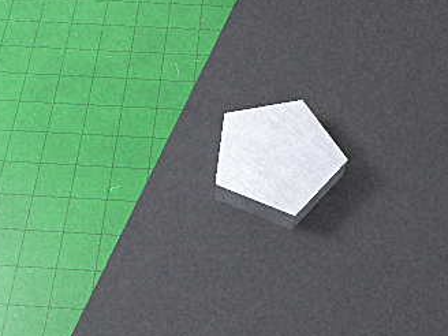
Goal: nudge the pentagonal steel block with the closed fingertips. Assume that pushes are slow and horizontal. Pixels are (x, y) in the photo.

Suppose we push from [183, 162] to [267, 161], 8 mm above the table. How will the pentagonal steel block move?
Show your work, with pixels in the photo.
In the photo, it goes mostly right.
The center of mass is at [275, 161].
The push's line passes through the center of mass.
Pushing right, through the center of mass, slides it with almost no turn.
Answer: It slides along with almost no turn.
